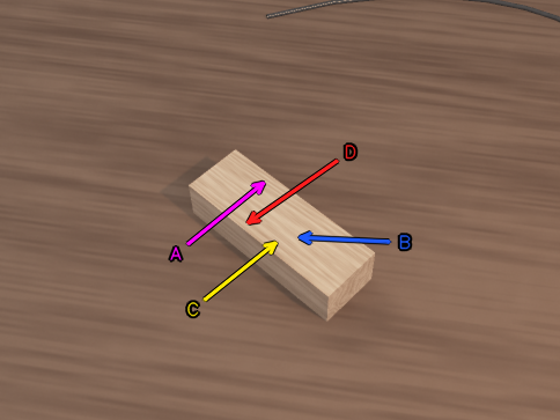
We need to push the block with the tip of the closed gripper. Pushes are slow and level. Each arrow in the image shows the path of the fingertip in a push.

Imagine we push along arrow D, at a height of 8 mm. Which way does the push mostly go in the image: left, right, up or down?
left

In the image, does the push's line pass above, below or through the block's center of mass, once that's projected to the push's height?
Above it

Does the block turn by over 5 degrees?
Yes.
